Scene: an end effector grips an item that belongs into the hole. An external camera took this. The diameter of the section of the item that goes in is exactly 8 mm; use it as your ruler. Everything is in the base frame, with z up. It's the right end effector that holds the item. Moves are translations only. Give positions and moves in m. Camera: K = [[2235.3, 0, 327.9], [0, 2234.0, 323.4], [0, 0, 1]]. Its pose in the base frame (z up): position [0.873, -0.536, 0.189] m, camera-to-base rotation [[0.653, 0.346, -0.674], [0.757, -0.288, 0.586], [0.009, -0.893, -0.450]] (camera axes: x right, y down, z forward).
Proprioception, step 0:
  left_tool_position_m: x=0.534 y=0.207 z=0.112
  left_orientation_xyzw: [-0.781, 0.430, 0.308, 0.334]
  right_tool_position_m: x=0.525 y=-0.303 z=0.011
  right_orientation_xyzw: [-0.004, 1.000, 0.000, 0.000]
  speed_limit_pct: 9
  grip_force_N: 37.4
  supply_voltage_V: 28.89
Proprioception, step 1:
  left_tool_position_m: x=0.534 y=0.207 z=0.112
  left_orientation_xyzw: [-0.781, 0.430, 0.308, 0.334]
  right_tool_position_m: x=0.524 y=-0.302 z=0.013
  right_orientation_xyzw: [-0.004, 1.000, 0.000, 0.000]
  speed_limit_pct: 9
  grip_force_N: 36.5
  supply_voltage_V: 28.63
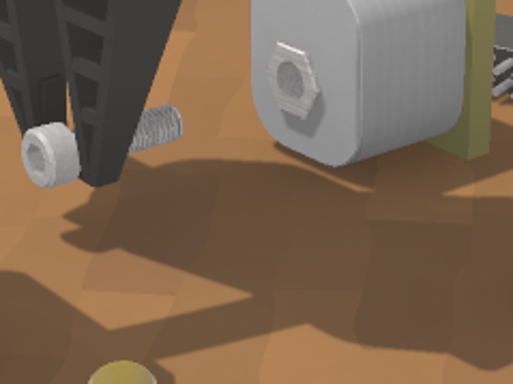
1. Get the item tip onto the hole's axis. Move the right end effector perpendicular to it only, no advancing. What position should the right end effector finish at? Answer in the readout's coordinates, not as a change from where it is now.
x=0.524 y=-0.302 z=0.014
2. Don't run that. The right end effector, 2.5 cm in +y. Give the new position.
x=0.524 y=-0.277 z=0.013
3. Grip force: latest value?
36.5 N
